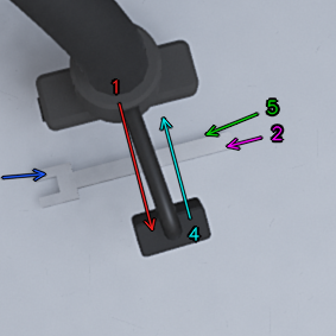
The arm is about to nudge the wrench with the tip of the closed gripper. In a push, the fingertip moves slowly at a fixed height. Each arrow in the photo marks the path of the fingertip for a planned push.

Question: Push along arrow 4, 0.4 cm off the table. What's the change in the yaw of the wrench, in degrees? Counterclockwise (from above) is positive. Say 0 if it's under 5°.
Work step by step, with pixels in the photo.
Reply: The push goes from [190, 218] to [163, 118].
In the photo, it goes mostly up.
The center of mass is at [126, 167].
The push's line passes right of the center of mass.
Pushing up, right of the center of mass, turns it counterclockwise.
Answer: 31
